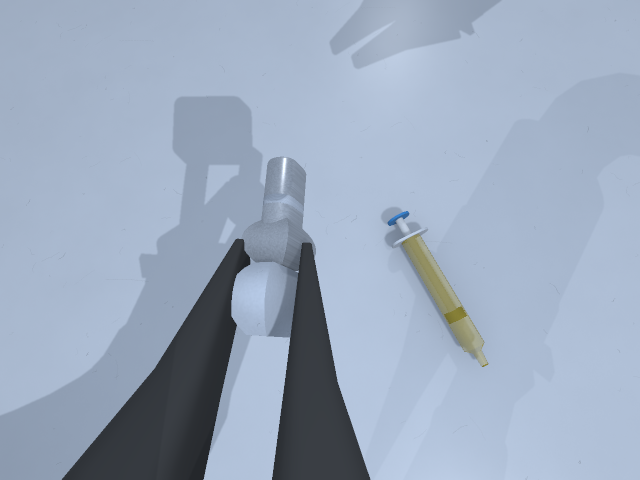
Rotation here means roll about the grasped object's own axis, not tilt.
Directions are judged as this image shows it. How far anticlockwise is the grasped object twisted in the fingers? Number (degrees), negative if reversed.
23
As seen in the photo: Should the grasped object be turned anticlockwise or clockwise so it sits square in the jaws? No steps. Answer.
clockwise
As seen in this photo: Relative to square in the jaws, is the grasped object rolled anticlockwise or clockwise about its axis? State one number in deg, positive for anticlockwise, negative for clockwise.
23
